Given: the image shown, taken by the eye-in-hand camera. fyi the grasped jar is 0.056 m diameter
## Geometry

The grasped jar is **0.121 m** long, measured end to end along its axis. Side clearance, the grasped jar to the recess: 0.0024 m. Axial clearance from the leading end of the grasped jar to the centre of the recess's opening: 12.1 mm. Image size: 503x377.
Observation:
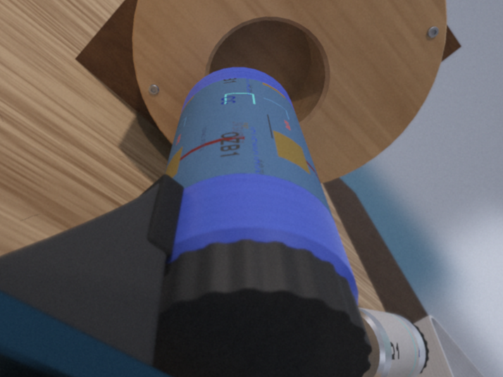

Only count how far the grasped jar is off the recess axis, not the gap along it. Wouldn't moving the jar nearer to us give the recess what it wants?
Yes
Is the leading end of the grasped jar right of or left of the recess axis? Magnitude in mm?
18.3 mm left
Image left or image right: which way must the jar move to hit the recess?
Image right
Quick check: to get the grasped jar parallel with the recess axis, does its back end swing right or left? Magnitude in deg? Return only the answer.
1° right
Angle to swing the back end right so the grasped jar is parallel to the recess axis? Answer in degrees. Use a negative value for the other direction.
+1
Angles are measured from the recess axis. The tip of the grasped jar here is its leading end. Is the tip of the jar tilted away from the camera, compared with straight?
No
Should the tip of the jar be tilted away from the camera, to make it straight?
Yes
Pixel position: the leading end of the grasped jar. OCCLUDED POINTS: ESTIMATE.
(237, 119)
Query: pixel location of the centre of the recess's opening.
(267, 82)
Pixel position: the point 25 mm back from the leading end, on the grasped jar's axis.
(238, 144)
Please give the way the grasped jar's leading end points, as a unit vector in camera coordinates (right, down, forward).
[-0.01, -0.50, 0.86]
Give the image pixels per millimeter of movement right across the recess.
2.0
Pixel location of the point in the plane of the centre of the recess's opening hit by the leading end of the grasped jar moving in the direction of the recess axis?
(236, 110)
